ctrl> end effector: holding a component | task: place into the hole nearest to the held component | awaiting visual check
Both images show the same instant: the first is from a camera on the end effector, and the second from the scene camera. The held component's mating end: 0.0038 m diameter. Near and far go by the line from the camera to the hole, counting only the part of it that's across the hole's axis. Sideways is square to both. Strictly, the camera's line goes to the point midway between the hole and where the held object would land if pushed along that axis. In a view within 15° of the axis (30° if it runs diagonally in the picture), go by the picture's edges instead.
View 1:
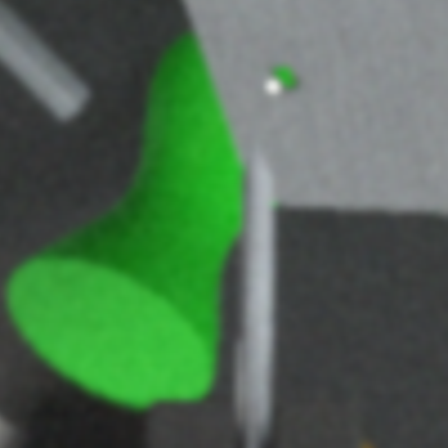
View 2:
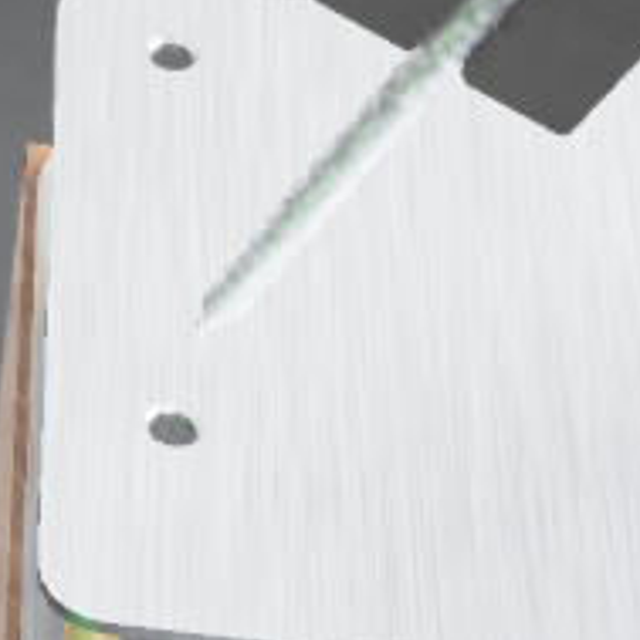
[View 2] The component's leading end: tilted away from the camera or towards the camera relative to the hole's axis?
away

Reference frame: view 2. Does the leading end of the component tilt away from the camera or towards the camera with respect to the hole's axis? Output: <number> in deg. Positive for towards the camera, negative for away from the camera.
-6

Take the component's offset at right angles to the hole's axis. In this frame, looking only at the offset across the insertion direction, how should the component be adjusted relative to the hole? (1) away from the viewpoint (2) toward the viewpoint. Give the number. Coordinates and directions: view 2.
1

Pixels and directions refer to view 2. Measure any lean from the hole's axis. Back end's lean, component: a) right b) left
a

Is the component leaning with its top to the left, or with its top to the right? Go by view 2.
Top to the right
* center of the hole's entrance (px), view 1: x=283, y=81
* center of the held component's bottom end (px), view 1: x=256, y=146
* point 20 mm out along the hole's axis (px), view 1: x=233, y=168
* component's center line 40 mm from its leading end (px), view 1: x=253, y=389
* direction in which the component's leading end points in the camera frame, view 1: [0.00, -0.83, 0.56]
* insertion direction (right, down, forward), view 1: [0.35, -0.75, 0.56]
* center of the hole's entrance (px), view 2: x=172, y=424
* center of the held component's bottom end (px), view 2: x=197, y=332
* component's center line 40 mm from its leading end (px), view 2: x=412, y=83
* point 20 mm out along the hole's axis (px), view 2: x=196, y=276
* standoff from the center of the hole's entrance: 13.8 mm
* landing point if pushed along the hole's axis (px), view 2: x=180, y=434
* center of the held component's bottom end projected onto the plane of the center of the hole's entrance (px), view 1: x=289, y=87
